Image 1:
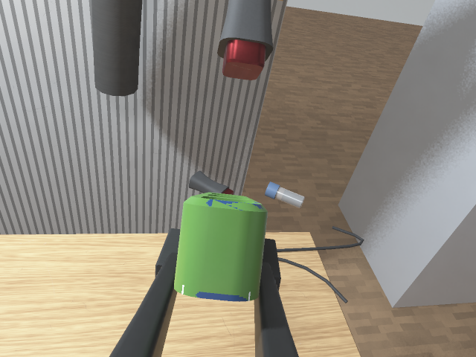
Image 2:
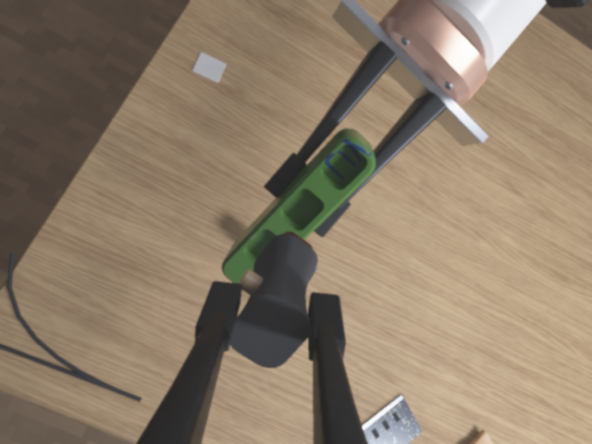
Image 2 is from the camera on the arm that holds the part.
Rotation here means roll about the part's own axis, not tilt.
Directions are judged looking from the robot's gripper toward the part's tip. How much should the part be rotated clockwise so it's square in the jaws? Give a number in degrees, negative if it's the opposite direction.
-29
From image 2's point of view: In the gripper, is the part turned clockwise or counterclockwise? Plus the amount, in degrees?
clockwise, 29°
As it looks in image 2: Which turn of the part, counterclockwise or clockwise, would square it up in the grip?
counterclockwise
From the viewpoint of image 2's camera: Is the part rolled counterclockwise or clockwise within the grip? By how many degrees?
clockwise, 29°
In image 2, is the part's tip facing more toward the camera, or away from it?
away
